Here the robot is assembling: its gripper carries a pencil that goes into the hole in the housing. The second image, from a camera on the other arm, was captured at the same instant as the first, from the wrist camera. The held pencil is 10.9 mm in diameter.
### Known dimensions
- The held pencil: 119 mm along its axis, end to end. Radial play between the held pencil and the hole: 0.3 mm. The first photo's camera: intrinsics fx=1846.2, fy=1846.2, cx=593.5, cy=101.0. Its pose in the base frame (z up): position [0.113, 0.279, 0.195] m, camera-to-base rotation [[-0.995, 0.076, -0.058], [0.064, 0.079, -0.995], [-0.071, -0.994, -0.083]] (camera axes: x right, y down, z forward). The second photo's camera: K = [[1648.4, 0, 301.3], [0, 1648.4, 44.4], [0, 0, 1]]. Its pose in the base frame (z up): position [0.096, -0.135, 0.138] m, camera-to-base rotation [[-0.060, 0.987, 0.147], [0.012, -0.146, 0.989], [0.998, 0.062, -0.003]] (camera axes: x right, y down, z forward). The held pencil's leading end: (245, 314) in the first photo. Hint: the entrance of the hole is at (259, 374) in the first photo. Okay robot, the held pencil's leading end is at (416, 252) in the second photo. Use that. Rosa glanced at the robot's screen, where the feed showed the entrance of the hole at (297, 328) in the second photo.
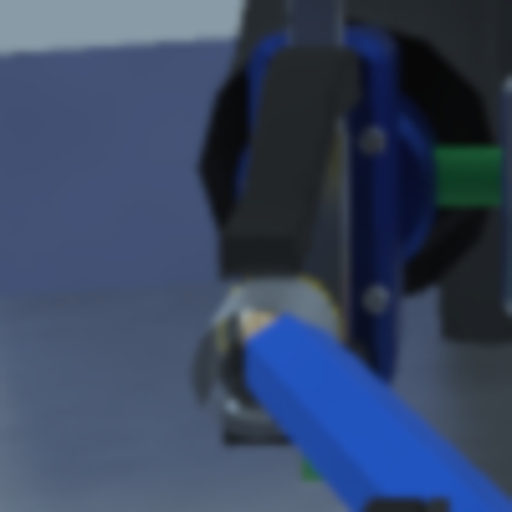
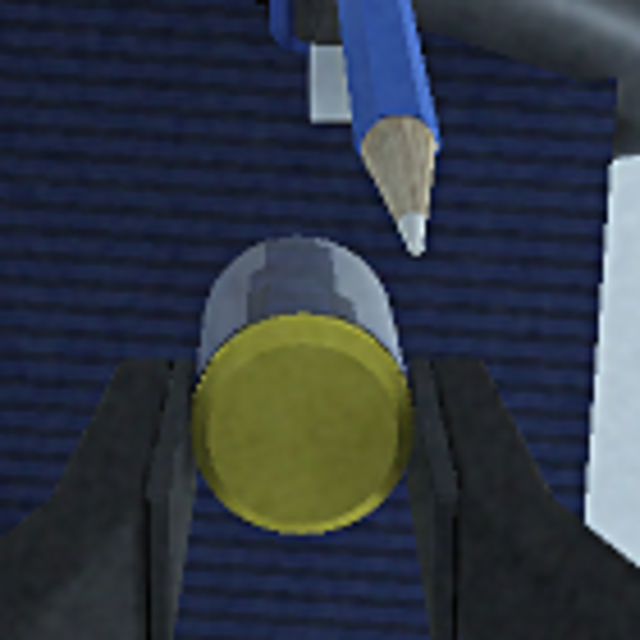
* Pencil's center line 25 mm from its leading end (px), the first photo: (291, 362)
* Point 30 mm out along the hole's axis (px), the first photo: (232, 436)
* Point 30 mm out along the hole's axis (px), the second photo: (293, 246)
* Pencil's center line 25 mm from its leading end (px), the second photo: (397, 139)
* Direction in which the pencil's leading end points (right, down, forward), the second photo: [0.04, 0.46, -0.89]
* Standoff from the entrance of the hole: 23.2 mm
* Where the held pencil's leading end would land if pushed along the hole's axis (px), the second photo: (437, 315)
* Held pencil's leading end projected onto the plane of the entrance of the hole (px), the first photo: (265, 276)
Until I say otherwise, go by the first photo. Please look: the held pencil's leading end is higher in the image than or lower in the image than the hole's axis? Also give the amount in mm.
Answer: 13.8 mm higher
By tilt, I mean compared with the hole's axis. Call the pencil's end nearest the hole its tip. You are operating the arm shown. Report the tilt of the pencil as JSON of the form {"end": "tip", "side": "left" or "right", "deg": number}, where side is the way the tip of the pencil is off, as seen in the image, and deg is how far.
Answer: {"end": "tip", "side": "left", "deg": 19}
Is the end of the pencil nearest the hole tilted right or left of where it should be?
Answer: left
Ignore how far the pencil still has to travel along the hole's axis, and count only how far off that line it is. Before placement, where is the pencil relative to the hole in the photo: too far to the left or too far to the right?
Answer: It's too far to the right.
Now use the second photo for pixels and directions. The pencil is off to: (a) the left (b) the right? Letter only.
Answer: b
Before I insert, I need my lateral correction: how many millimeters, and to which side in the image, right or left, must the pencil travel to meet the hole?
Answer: 13.8 mm, left
